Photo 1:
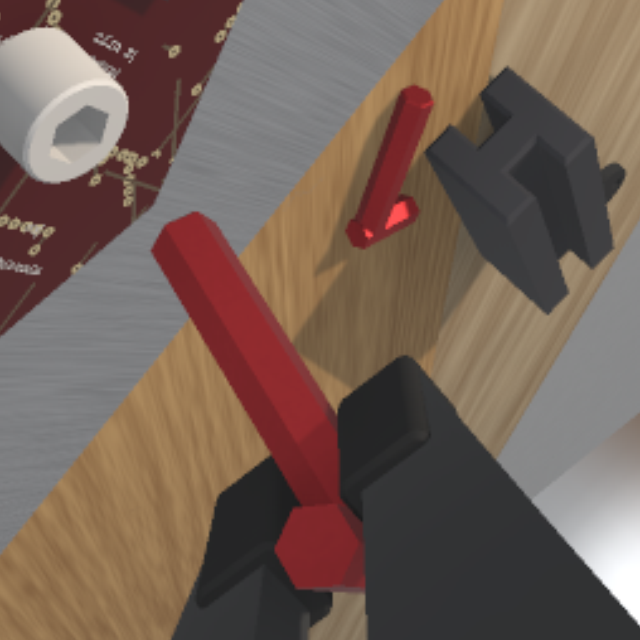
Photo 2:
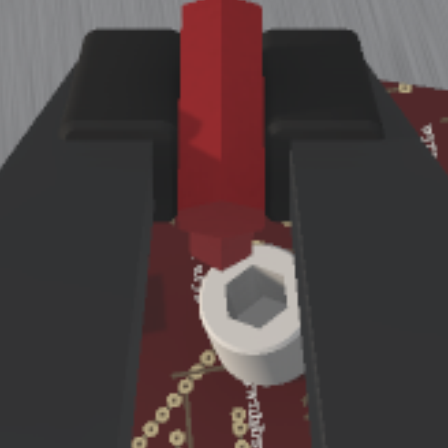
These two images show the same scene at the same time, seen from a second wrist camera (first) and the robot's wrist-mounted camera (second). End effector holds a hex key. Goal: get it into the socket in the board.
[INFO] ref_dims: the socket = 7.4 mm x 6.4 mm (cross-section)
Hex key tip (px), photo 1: (181, 233)
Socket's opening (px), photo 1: (79, 134)
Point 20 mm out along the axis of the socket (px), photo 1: (207, 265)
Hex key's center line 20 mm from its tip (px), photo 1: (285, 402)
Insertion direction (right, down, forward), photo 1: [-0.67, -0.67, 0.33]
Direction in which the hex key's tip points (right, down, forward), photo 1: [-0.50, -0.77, 0.39]
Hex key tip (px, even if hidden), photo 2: (221, 239)
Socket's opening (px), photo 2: (255, 296)
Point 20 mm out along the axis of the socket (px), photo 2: (222, 206)
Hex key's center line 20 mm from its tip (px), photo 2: (221, 150)
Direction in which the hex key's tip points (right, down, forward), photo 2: [0.00, 0.54, 0.84]
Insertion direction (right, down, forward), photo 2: [0.18, 0.61, 0.77]
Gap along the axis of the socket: 16.7 mm
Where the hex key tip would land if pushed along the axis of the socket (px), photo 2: (249, 312)
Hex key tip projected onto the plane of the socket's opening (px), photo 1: (74, 124)
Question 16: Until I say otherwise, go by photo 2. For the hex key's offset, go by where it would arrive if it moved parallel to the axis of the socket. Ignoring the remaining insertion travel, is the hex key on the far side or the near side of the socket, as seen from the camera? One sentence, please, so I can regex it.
It is on the near side.
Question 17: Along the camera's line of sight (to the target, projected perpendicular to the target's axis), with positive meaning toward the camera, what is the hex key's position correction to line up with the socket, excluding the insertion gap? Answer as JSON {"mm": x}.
{"mm": -1.4}
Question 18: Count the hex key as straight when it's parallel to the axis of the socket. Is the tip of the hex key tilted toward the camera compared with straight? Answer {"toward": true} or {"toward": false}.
{"toward": false}
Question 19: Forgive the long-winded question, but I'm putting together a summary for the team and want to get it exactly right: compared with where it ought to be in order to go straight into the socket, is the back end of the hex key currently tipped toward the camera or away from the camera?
Toward
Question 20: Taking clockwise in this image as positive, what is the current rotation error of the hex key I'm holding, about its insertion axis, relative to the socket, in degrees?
+6.0°
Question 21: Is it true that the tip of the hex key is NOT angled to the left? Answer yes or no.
no
